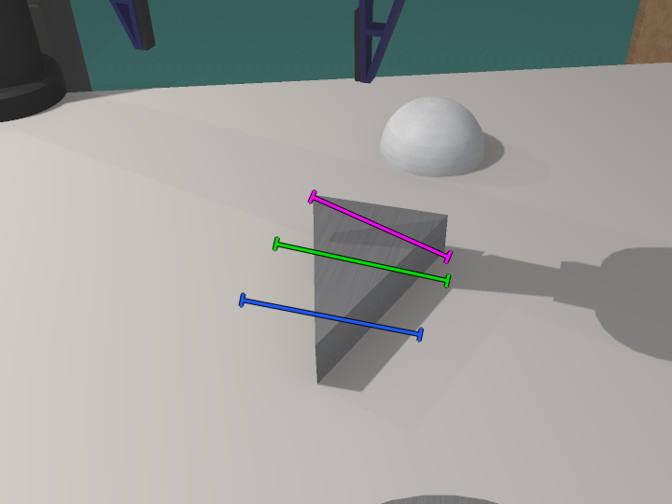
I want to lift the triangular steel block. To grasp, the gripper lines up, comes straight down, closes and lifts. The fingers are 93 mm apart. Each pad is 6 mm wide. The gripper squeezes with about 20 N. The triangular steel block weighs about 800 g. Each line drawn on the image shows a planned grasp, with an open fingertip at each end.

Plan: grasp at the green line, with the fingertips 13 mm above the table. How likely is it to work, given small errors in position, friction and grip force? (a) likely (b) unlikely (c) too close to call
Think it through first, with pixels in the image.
Open fingertips: [276, 243] and [447, 280]
Way in: clear.
The fingers overlap it by 11 mm from their tips.
Width at the pads: 51 mm
Once gripped, the pads press on it about 20° from head-on.
Weight: about 800 g
Center of mass: [361, 263], 1 mm horizontally from the middle of where it's gripped
The pads can hold that.
Answer: a
